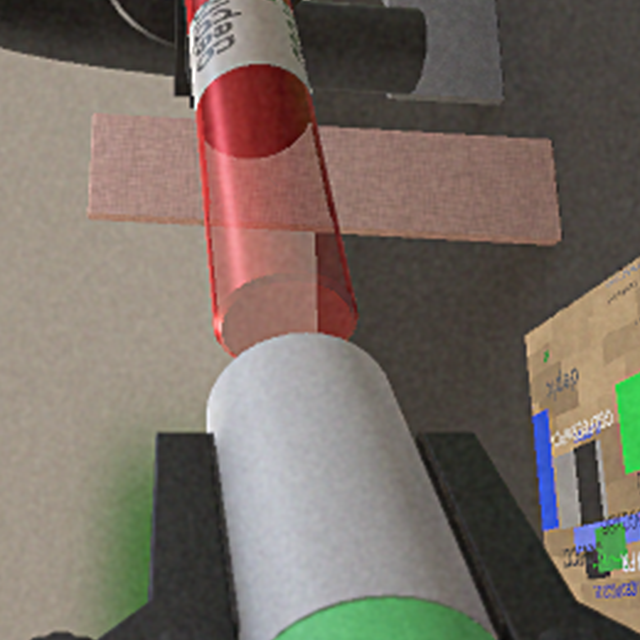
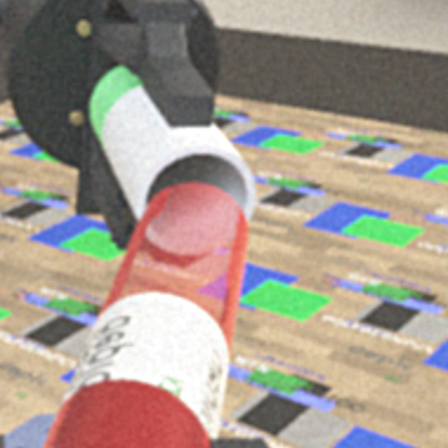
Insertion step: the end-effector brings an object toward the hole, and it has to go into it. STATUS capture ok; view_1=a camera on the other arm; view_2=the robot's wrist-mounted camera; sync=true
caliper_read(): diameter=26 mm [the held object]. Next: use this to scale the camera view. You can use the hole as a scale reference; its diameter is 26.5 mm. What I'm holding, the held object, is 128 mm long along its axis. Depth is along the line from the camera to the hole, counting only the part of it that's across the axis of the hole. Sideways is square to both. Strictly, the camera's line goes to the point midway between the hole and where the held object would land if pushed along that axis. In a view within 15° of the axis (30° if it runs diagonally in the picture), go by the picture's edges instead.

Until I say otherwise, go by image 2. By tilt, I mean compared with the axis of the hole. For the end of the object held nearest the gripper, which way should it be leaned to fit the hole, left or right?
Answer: right
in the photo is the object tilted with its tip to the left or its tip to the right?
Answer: right
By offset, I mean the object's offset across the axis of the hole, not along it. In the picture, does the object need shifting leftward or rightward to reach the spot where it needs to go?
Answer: It needs shifting rightward.
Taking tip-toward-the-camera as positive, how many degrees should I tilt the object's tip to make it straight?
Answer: 11.2 degrees
